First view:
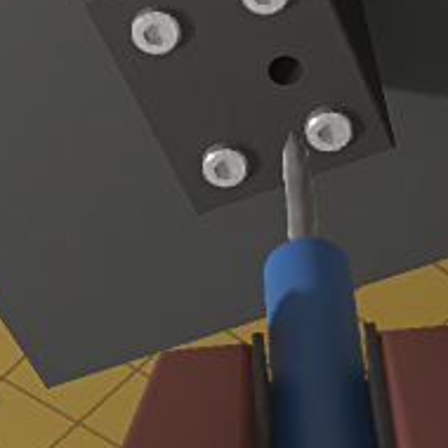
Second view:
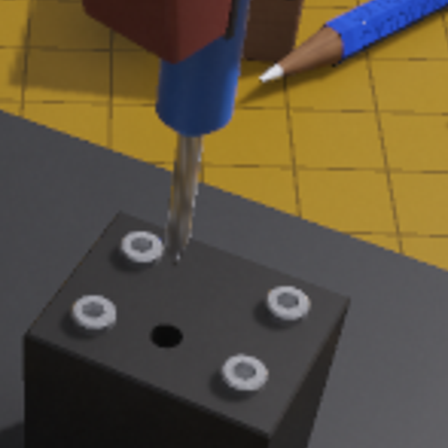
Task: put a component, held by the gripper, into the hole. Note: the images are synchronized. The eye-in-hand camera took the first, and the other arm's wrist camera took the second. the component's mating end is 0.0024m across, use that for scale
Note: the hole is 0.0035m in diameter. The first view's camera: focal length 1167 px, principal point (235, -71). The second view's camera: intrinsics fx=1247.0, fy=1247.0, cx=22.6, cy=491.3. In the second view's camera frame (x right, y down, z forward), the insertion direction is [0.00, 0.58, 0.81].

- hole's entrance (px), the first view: (285, 70)
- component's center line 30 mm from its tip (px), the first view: (319, 385)
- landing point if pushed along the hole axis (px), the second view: (164, 336)
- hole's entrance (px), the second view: (166, 336)
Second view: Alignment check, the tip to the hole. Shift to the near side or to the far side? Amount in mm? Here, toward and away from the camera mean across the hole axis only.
0 mm
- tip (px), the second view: (173, 265)
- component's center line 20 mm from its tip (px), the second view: (195, 96)
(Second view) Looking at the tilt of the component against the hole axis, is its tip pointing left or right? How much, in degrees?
0 deg
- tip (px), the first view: (293, 131)
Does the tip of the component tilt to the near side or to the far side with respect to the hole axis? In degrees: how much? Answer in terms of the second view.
0 deg
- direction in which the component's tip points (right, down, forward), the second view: [0.00, 0.58, 0.81]
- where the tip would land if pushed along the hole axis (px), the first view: (287, 70)
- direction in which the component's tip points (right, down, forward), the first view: [-0.01, -0.43, 0.90]
